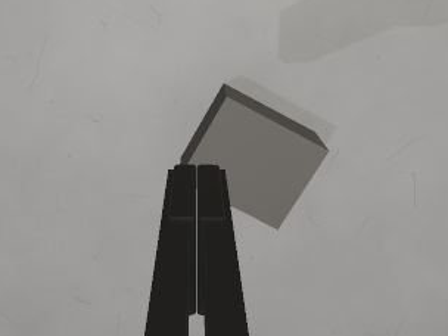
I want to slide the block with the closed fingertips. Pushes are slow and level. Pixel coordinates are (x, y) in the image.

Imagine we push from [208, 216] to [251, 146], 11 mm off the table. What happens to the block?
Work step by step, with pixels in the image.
In the image, it goes mostly up.
The center of mass is at [250, 154].
The push's line passes through the center of mass.
Pushing up, through the center of mass, slides it with almost no turn.
Answer: It slides along with almost no turn.
